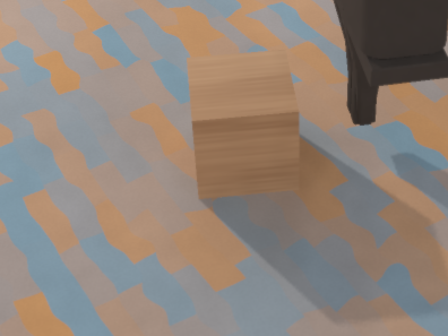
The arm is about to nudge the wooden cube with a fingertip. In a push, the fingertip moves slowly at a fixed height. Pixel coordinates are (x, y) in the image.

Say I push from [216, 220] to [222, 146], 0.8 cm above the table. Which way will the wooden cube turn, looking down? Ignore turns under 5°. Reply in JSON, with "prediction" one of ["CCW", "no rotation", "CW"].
{"prediction": "CW"}
